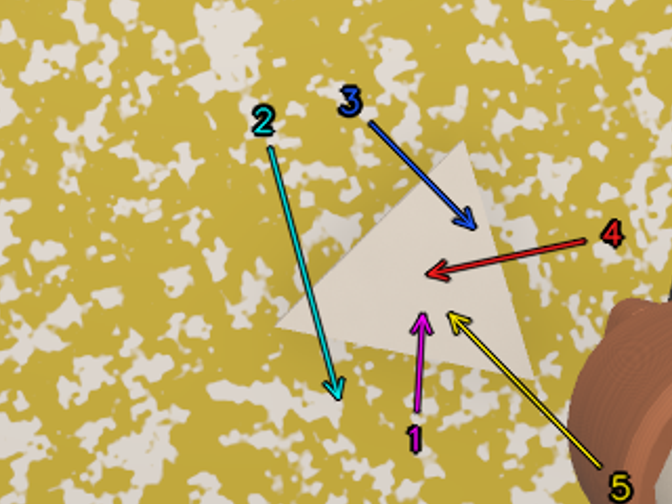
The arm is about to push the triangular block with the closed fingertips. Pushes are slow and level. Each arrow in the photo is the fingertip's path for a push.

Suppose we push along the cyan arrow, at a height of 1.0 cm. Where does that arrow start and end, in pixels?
From (270, 148) to (338, 397)

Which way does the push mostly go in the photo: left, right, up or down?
down

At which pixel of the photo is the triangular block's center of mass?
(423, 279)

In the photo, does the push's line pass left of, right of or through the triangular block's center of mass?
Left of it

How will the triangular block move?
It slides, and turns counterclockwise by about 35° (seen from above).
